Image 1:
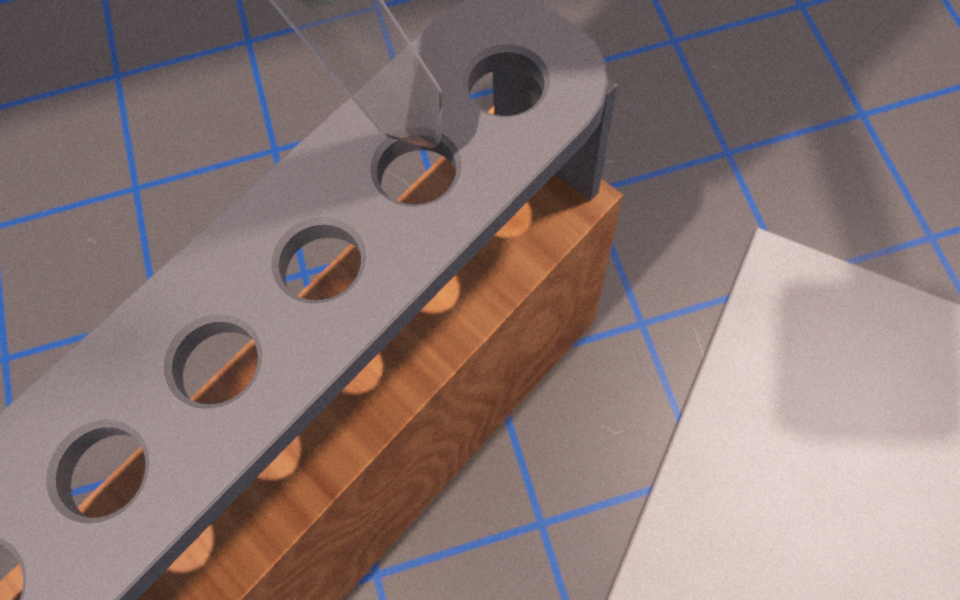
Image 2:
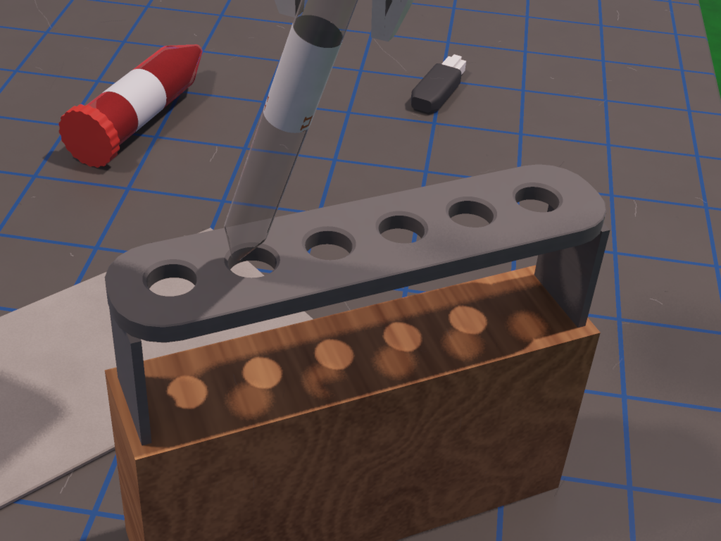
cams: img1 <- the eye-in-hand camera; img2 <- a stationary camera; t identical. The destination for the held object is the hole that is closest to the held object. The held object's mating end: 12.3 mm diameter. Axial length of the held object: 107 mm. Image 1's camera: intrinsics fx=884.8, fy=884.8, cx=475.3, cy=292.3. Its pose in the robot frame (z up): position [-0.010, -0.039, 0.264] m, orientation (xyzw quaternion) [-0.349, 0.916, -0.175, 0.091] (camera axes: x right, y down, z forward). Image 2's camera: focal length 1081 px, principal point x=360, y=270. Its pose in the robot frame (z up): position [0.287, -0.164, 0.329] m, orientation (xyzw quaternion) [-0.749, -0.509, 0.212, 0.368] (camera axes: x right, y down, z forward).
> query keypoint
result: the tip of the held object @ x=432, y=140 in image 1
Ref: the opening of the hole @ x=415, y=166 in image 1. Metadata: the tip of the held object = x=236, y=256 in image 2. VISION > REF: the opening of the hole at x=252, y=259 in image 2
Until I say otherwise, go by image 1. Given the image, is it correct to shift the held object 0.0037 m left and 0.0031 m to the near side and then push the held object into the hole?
No. Tilt the held object's top 16 deg right, pivoting on its leading end. Then make that move, and push it straight in.
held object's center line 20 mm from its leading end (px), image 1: x=384, y=75
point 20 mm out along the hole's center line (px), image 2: x=251, y=203
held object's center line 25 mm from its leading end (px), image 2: x=258, y=194
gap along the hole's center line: 0.0026 m
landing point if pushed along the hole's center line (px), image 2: x=236, y=263
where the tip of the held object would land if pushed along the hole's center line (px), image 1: x=433, y=147

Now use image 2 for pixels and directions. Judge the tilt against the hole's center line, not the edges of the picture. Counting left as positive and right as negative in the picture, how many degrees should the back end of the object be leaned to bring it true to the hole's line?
15°

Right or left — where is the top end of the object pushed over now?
It is pushed over to the right.

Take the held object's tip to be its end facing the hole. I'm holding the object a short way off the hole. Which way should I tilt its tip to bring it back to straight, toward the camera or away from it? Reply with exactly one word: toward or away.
toward

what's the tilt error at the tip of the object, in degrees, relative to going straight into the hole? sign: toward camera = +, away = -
-7°
